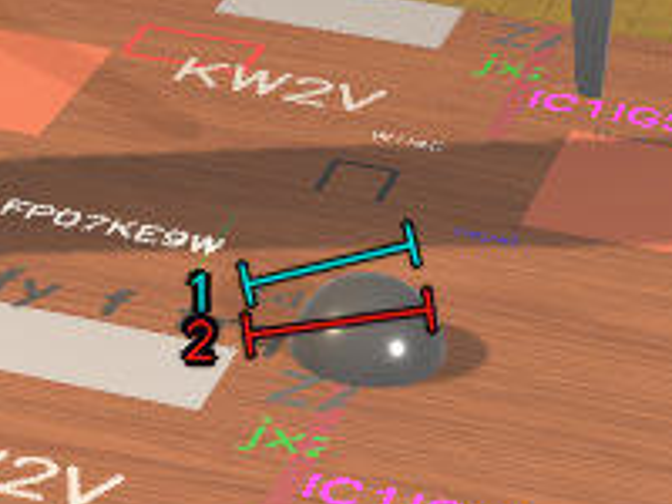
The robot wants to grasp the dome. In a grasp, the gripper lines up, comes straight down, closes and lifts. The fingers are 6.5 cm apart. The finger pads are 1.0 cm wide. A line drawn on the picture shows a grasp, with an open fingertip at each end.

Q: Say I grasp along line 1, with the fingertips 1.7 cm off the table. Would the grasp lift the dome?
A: No.
